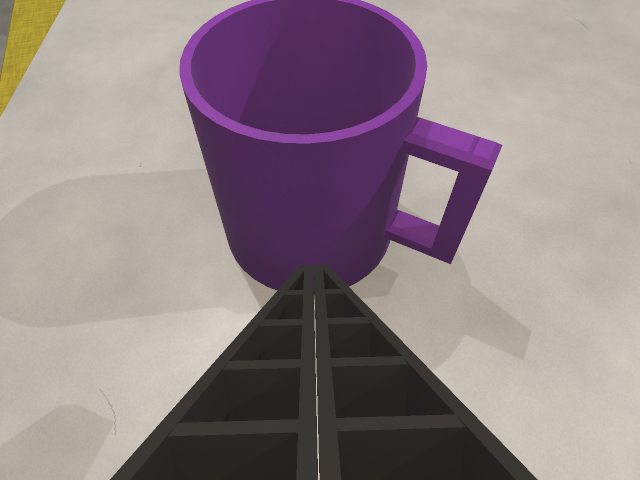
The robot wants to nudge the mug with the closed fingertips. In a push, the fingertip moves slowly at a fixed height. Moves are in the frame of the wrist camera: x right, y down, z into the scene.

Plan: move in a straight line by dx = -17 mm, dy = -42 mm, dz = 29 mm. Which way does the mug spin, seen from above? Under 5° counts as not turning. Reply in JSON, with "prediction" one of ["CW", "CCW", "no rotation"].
{"prediction": "CW"}

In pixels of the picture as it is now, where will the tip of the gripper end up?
(260, 148)

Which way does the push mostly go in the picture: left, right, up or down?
up
